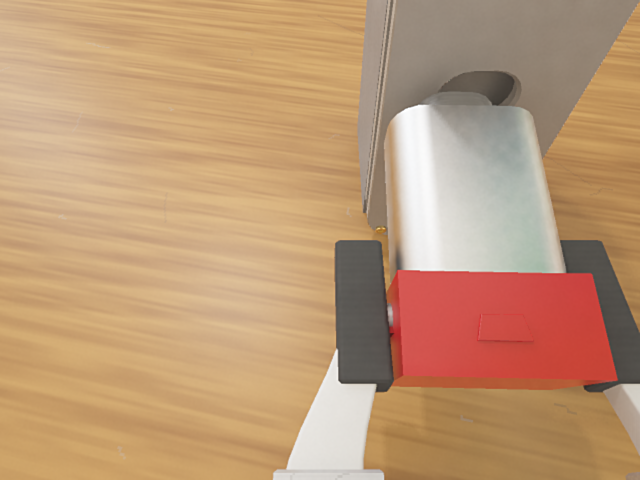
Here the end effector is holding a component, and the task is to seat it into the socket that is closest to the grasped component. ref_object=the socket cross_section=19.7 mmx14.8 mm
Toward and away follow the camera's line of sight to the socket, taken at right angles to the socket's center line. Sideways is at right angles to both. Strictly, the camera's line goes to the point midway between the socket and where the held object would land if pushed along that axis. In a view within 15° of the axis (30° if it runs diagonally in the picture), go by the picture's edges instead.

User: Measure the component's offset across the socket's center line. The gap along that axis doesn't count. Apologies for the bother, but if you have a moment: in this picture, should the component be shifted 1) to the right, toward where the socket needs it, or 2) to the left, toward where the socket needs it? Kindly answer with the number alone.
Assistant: 1
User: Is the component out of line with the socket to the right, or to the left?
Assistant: left
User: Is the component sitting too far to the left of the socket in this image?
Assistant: Yes
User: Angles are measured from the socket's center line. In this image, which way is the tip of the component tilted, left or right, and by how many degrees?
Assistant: Right, 5.1 degrees
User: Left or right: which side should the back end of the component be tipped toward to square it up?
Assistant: Right
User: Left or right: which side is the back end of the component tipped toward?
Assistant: Left
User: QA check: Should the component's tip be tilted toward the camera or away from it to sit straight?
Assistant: The tip should be tilted 7.4° away from the camera.
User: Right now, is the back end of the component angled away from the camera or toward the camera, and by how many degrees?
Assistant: Away from the camera, 7.4 degrees
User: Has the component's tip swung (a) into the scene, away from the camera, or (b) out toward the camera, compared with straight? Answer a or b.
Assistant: b
